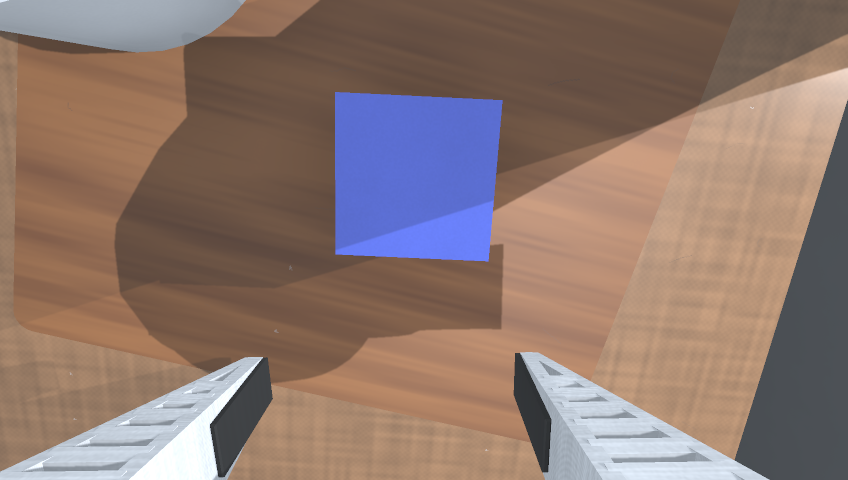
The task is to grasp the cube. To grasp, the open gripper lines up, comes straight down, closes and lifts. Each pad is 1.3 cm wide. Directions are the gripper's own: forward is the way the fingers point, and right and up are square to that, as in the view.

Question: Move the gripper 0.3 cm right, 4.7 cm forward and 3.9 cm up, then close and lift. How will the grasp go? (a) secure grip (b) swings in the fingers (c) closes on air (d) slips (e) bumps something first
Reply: a

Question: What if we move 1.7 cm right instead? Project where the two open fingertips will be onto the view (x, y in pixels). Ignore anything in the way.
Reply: (335, 376) and (578, 372)

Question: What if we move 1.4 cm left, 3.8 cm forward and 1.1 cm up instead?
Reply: (269, 291) and (451, 287)

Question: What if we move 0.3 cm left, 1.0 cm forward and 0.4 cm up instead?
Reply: (273, 345) and (497, 341)

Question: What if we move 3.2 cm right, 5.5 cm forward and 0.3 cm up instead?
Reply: (400, 292) and (562, 289)
